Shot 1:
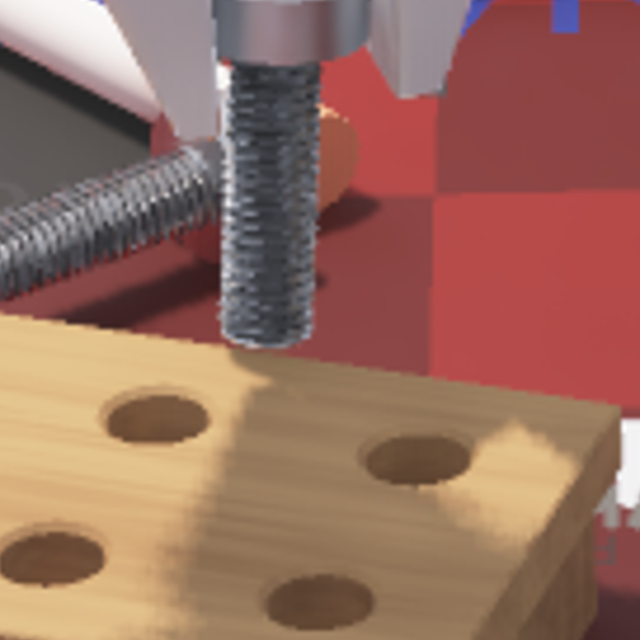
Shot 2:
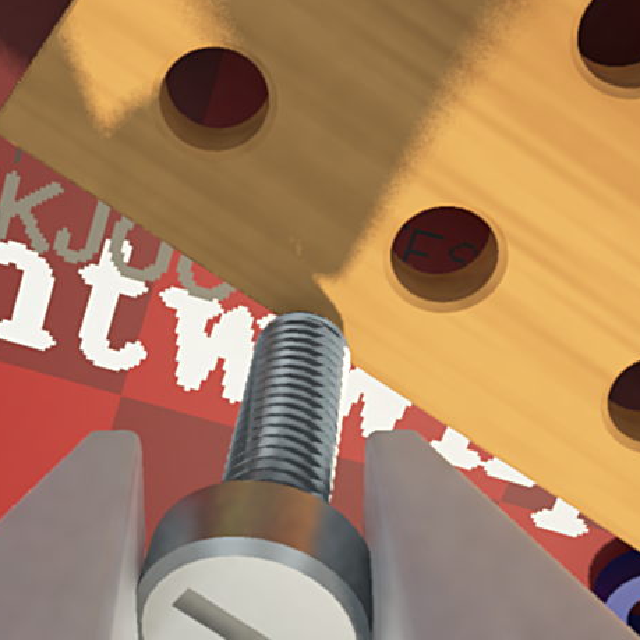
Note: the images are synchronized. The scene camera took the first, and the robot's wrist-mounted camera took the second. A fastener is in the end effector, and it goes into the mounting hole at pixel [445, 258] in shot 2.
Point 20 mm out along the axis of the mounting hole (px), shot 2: [465, 354]
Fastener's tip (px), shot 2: [303, 349]
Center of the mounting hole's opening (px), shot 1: [157, 414]

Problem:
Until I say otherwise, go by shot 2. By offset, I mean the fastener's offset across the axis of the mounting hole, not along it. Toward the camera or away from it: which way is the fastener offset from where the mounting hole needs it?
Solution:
Away

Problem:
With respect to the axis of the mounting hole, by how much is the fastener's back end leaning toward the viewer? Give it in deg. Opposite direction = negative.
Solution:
-4

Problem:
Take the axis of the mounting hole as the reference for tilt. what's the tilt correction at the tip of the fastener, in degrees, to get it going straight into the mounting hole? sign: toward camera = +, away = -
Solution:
-4°
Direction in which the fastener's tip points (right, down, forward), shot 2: [0.19, -0.48, 0.86]
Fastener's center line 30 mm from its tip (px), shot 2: [266, 541]
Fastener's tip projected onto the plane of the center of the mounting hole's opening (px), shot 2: [303, 341]
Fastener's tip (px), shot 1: [265, 333]
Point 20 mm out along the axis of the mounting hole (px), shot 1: [147, 244]
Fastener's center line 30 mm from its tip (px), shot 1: [275, 65]
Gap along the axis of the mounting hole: 1.8 mm
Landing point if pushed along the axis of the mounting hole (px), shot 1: [266, 347]

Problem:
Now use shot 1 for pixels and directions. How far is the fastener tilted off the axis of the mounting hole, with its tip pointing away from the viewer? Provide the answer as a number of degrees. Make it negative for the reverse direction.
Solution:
-6

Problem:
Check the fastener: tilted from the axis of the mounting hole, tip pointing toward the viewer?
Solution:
Yes

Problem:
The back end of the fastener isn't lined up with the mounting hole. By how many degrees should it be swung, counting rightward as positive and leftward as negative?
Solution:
-5°

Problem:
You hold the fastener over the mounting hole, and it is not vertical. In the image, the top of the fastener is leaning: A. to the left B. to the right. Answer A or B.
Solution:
B

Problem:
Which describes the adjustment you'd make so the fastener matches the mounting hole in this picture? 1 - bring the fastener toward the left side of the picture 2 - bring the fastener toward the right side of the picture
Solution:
1

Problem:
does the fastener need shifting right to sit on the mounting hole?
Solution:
no
